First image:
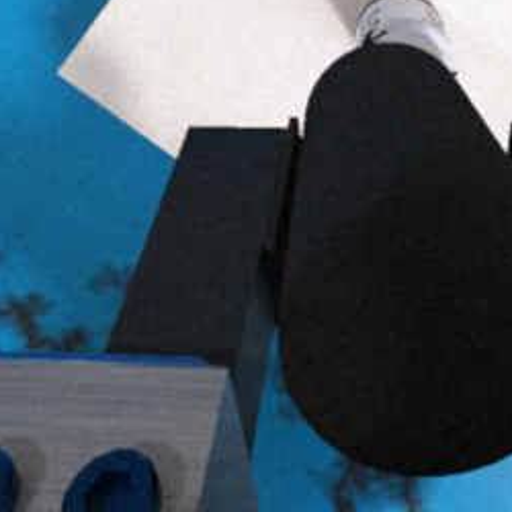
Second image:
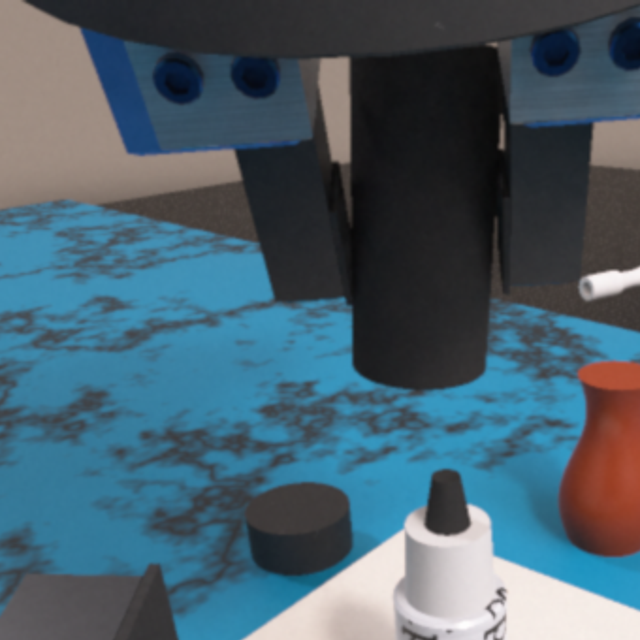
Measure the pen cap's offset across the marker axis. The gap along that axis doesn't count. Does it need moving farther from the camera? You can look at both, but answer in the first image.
Yes.
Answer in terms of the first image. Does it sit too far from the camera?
No.
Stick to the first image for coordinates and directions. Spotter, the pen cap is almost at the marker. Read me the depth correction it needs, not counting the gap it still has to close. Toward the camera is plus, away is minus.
-4.0 mm
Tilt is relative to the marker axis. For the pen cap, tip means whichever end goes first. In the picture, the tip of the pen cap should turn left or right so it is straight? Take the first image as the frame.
right
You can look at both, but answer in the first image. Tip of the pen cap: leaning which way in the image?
Left
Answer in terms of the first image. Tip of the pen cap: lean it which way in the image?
Right
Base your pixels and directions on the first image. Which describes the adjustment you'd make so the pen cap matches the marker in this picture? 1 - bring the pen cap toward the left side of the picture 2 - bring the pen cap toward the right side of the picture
2
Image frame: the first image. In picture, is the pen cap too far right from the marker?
No
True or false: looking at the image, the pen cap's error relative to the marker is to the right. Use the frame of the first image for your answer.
False
